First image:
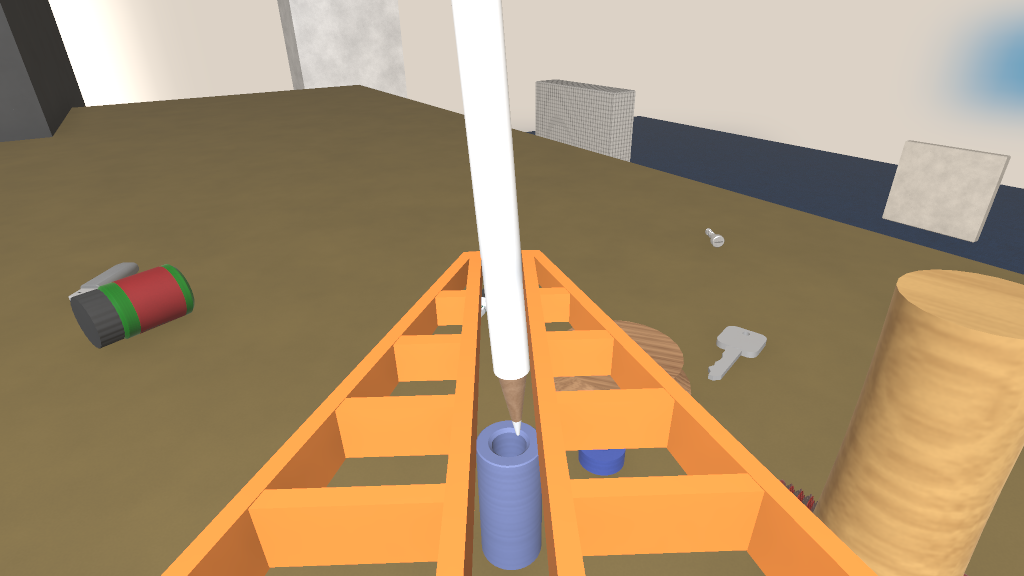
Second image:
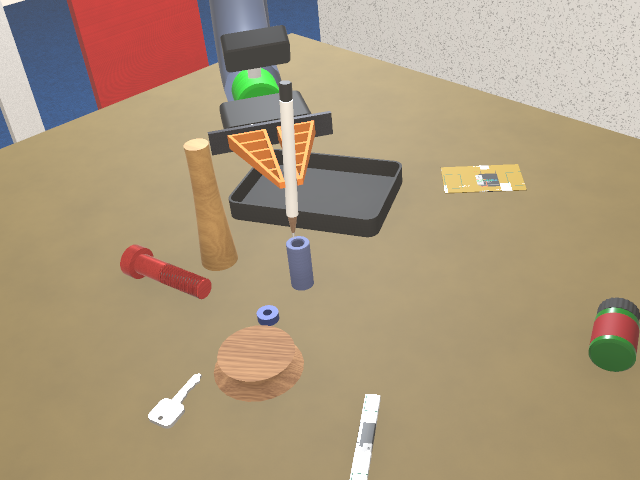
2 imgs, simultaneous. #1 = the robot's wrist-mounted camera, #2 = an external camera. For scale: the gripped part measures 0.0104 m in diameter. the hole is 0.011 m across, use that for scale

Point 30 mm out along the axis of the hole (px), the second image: [294, 214]
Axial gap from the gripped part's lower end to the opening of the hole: 4.8 mm
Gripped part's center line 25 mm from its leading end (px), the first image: [511, 367]
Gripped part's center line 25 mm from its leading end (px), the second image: [292, 213]
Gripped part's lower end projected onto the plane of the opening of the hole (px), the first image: [518, 446]
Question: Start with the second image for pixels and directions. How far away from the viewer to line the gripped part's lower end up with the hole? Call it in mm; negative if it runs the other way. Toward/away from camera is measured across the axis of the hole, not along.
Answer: -1.7
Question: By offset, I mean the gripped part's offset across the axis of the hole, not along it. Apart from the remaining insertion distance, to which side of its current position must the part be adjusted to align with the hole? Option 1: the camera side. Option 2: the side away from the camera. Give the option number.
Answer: 1
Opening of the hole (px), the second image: [297, 242]
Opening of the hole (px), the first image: [509, 441]
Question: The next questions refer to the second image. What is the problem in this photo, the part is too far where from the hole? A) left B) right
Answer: A
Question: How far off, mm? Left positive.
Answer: 3.0 mm
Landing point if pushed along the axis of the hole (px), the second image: [294, 242]
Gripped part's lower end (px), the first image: [518, 434]
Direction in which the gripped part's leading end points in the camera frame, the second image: [0.02, 0.82, 0.57]
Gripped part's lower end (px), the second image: [293, 237]
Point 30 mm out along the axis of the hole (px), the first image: [507, 362]
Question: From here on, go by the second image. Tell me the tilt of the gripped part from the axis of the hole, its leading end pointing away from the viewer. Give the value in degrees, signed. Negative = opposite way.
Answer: -1
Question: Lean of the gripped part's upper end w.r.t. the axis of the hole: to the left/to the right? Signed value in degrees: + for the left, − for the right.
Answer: -3
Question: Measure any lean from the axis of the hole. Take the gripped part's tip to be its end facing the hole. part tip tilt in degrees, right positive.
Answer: -3
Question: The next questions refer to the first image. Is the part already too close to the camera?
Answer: Yes
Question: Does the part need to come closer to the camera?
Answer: No.
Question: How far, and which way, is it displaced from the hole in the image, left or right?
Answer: 2.8 mm right
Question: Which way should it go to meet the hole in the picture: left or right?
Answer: Left
